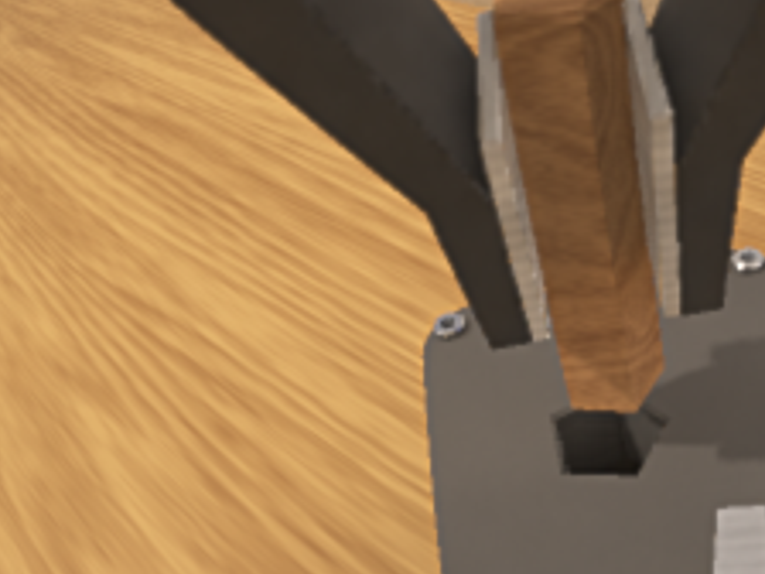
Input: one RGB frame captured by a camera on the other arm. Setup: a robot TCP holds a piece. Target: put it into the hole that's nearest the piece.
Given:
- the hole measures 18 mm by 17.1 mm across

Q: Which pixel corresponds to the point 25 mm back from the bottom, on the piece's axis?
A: (588, 247)
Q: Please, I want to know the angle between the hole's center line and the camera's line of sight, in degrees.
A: 39.0
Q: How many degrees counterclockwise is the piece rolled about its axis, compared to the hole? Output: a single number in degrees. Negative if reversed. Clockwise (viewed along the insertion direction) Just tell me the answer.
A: -3.4
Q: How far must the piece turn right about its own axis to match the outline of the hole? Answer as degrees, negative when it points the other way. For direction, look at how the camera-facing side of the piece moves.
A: +3.4
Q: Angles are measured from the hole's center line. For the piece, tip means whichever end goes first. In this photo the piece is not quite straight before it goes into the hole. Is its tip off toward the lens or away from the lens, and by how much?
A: Toward the lens, 3.0°
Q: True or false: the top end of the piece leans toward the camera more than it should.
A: False
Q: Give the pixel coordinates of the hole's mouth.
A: (606, 432)
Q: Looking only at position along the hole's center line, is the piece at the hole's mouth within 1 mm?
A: No
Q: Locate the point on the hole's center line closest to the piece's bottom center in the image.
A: (597, 389)
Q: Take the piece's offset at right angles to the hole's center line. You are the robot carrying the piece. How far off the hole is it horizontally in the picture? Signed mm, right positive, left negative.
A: +2 mm
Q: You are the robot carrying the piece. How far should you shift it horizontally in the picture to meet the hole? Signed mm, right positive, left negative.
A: -2 mm
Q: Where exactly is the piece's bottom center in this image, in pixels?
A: (612, 381)
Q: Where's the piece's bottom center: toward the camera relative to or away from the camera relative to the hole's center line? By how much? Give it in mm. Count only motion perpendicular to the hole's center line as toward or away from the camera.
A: 1 mm away
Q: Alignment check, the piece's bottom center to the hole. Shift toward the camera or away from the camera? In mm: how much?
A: 1 mm toward
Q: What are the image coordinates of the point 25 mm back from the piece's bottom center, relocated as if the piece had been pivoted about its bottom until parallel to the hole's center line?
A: (589, 254)
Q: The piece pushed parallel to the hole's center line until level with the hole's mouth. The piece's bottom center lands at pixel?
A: (621, 425)
